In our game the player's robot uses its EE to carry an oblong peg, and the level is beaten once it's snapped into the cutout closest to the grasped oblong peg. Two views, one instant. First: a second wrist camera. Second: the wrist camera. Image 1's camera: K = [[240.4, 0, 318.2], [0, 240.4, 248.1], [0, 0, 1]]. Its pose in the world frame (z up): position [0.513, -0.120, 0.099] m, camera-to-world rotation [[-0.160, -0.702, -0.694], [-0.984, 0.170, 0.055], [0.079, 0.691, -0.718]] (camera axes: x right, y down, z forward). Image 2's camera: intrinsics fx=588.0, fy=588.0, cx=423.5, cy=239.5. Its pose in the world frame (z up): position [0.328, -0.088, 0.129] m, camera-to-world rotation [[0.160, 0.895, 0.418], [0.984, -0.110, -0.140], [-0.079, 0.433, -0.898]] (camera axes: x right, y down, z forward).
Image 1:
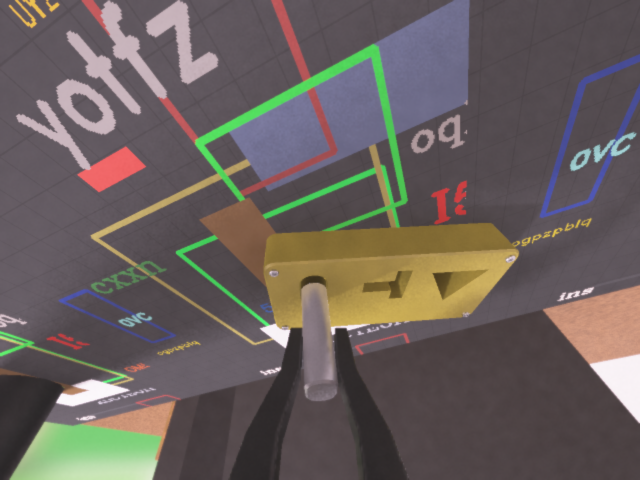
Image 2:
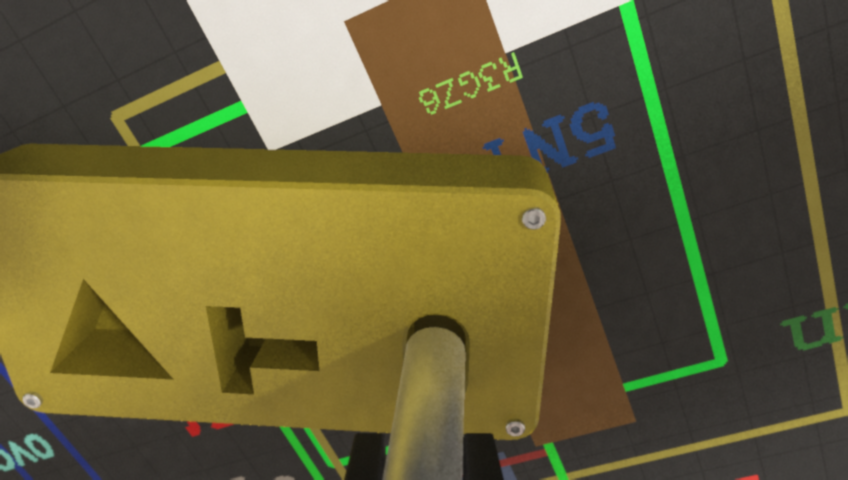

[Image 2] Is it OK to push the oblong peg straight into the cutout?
Yes. It's lined up and straight, so slide it straight in.
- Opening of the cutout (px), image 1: x=313, y=291
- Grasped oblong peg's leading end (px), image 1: x=313, y=295
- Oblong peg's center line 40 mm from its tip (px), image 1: x=320, y=377
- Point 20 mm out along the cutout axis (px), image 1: x=316, y=325
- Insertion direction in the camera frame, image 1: [-0.08, -0.69, 0.72]
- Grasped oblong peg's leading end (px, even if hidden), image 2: x=435, y=369
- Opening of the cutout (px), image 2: x=435, y=362
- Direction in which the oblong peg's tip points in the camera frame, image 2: [0.08, -0.43, 0.90]
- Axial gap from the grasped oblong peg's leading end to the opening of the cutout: 3 mm
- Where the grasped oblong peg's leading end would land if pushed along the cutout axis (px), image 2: x=436, y=361
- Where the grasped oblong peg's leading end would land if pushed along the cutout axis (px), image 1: x=313, y=291
